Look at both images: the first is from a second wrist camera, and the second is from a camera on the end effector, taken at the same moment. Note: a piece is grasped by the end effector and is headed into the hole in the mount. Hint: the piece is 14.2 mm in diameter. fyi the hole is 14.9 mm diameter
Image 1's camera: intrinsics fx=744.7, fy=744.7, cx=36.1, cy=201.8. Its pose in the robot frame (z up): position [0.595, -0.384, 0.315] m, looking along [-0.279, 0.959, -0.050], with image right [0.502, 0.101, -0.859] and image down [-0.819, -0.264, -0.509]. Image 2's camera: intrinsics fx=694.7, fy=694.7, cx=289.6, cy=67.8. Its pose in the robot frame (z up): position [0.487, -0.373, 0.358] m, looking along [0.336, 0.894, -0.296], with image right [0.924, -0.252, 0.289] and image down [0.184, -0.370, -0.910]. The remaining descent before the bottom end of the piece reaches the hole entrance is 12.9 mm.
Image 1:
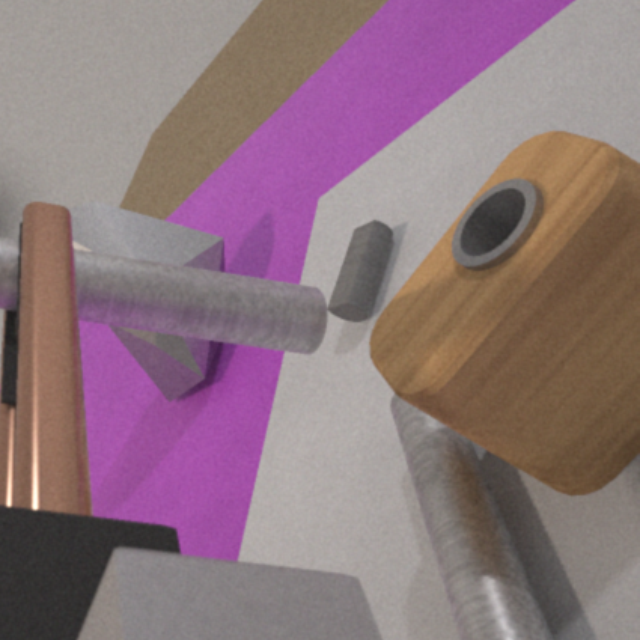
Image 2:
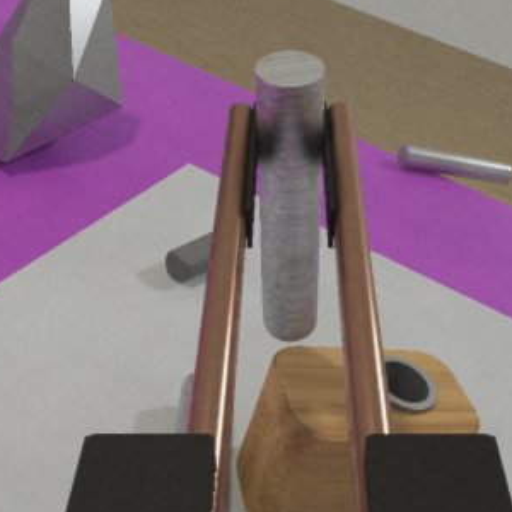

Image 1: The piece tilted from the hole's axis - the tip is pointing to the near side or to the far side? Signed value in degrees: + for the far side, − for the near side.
7
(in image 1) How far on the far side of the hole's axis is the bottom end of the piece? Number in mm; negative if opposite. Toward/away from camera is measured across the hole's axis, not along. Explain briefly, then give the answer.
Image 1: tip at (310, 320), hole at (491, 222)
Image 2: tip at (290, 318), hole at (403, 381)
Let g be the gap along the axis, d the offset away from image 1's camera, and s the offset downward in image 1
s ≈ 34.9 mm
In image 1 it looks 14.4 mm out along the axis: 0.86 g + 0.5 d - 0.06 s = 14.4
In image 2 it looks -31.9 mm across the axis (right is positive): -0.72 d - 0.69 s = -31.9
Solving: g = 12.9 mm, d = 10.9 mm
Final answer: 10.9
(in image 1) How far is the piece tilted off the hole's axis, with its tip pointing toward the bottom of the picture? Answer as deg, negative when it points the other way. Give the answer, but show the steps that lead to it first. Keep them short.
Tip at (310, 320)
50 mm back along its center line: (77, 284)
If it were straight, that would be at (106, 199)
The difference has a component of 83.6 px toward the bottom of the picture
At about 4.8 px/mm, that's 83.6 / 4.8 = 17.4 mm
Its back end leans asin(17.4 / 50) = 20° that way, so its tip points toward the top of the picture
Final answer: -20
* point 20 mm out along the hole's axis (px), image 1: (403, 168)
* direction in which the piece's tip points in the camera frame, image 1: [0.98, 0.16, 0.10]
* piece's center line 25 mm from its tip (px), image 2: (290, 250)
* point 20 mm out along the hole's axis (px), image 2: (428, 323)
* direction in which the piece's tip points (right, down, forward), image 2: [0.00, 0.85, 0.52]
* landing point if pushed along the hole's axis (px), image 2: (276, 357)
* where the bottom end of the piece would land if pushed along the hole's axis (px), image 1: (361, 351)
